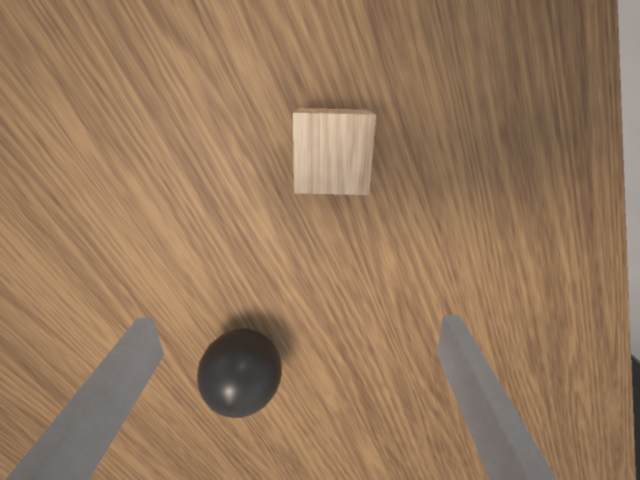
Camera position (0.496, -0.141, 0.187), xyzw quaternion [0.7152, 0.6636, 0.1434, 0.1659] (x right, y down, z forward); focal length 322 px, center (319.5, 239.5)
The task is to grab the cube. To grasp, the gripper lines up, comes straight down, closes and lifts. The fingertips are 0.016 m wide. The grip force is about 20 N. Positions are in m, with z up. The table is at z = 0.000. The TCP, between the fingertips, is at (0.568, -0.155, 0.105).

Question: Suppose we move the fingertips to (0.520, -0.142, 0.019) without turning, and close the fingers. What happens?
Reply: It's held firmly, and lifts cleanly.

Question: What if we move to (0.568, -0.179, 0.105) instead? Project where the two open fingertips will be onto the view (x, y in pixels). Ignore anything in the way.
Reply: (91, 338) and (364, 336)

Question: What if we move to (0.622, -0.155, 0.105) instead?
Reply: (199, 438) and (427, 438)

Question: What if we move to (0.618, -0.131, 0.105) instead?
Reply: (256, 430) and (490, 430)

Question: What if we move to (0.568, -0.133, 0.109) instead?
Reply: (223, 338) and (513, 336)

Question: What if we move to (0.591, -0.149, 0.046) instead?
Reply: (237, 290) and (411, 288)

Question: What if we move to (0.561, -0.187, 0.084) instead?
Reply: (100, 285) and (335, 283)
